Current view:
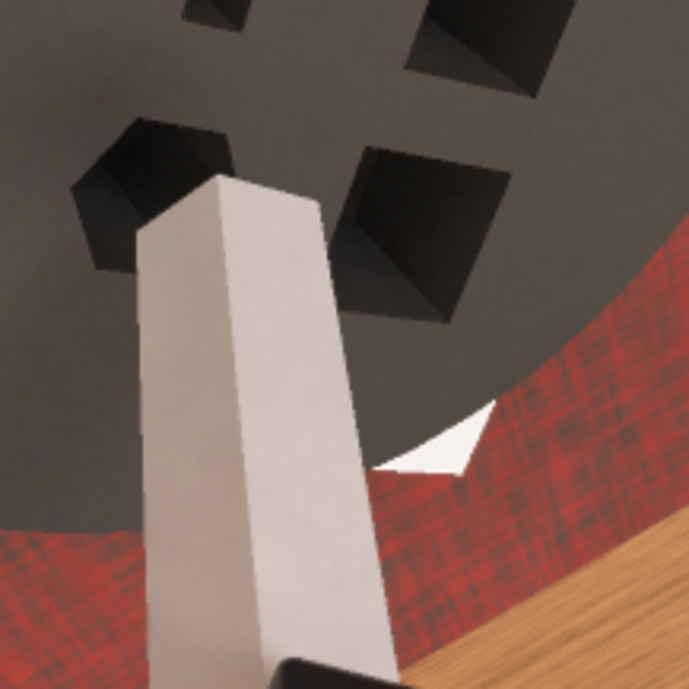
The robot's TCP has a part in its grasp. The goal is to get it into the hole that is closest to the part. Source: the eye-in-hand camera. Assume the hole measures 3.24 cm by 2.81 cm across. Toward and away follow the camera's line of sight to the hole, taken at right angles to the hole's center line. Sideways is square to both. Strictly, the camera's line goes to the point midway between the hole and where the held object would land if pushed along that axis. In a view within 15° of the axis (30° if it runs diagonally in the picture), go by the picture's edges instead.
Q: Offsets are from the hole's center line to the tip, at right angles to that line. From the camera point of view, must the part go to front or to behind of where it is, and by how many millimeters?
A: To behind, 2.7 mm

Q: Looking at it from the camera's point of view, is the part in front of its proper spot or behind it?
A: front

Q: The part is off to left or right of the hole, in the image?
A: Right

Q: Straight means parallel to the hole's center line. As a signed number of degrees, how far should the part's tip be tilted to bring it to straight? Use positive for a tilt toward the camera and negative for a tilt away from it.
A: -2°

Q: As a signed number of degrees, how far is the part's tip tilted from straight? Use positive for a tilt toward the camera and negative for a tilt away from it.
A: +2°

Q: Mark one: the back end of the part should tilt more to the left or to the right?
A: right

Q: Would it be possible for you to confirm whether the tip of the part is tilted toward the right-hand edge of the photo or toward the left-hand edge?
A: It is tilted toward the right-hand edge.
